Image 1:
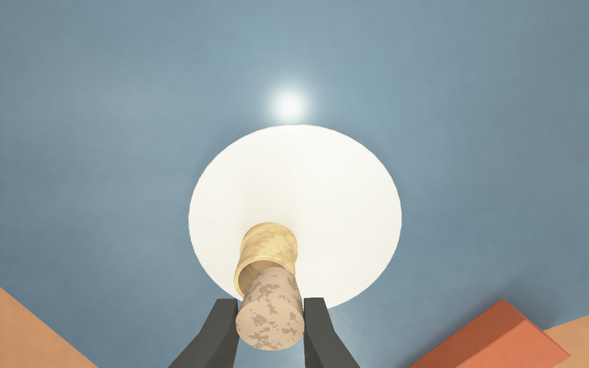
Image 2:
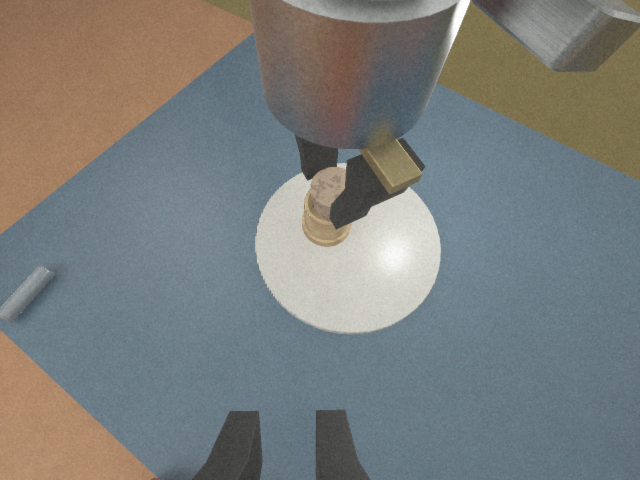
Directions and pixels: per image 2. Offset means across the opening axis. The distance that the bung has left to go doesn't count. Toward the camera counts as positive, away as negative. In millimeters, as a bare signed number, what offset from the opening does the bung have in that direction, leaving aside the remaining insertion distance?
4.7
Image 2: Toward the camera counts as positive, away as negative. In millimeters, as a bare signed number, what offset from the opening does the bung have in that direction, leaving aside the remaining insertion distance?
4.7
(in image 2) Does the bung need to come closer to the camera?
No.
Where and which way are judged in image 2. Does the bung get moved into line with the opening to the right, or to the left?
left
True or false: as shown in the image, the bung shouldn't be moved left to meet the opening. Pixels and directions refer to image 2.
False
